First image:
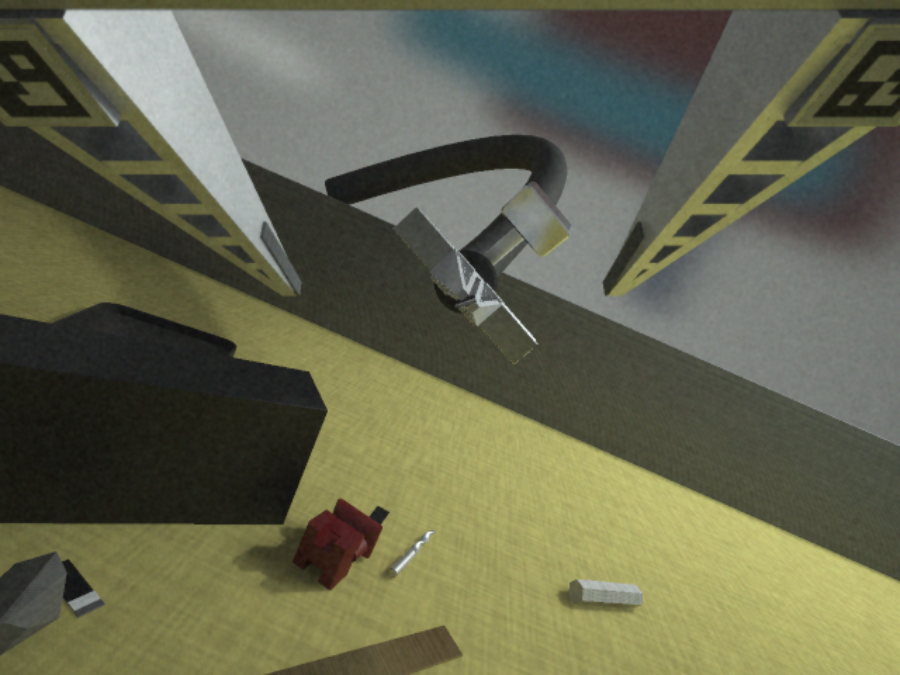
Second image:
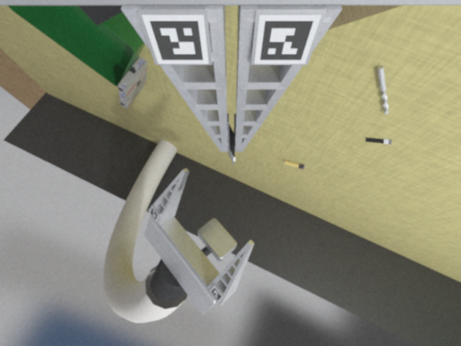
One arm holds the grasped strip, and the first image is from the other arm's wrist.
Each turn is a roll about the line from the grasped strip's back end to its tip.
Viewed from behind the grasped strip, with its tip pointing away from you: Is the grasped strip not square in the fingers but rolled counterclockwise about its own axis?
Yes
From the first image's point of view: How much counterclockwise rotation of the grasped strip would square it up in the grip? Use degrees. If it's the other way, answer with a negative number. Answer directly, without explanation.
23
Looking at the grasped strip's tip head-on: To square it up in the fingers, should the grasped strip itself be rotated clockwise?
No
